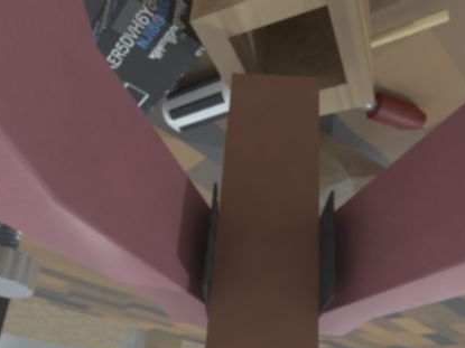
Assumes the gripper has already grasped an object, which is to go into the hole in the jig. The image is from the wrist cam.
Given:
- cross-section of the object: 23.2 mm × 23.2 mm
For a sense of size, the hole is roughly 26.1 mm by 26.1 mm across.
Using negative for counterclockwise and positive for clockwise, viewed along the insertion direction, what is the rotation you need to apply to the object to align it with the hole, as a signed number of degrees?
-25°
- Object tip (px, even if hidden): (271,104)
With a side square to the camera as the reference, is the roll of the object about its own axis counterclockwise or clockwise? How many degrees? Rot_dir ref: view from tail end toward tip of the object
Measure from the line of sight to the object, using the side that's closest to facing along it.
Clockwise, 3°
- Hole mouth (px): (290,61)
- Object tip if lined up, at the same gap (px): (289,79)
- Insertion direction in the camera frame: [0.08, -0.93, 0.36]
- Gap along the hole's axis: 6.3 mm
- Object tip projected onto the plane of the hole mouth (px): (272,88)
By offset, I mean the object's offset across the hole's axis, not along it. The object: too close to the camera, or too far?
Too far
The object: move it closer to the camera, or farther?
Closer
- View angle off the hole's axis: 43°
